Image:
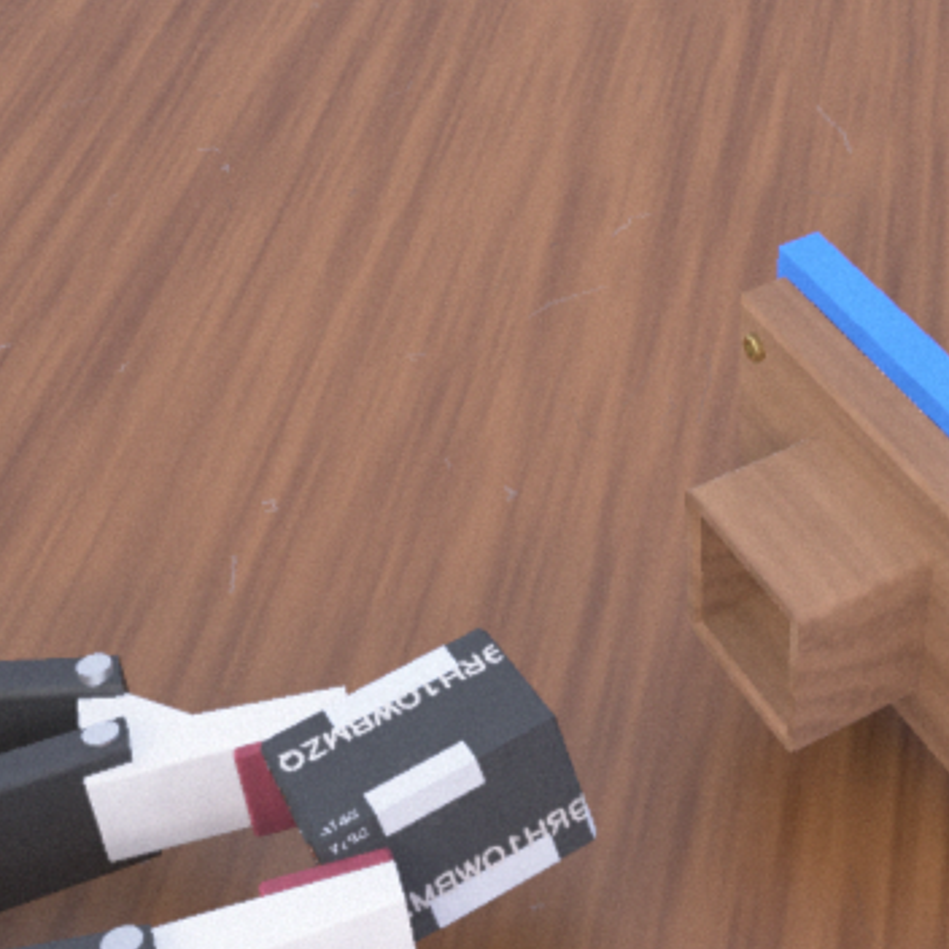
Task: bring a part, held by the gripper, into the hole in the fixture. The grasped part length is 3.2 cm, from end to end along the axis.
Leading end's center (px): (541, 730)
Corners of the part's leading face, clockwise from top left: (487, 631), (555, 716), (595, 830), (528, 743)
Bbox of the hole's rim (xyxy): [694, 512, 786, 731]
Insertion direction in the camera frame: [0.86, -0.37, 0.36]
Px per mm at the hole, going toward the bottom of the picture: 7.5
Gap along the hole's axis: 30.5 mm
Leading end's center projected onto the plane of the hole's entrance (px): (743, 636)
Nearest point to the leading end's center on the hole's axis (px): (536, 716)
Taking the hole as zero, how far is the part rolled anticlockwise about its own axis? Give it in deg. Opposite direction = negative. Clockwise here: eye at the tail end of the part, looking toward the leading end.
+12
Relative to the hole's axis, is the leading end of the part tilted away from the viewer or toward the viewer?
Toward
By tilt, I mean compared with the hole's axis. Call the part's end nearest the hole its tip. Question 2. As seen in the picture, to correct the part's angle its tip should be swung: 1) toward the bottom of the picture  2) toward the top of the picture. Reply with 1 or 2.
1
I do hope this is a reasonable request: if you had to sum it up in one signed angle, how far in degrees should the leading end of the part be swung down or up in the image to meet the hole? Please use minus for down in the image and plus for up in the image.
-4°
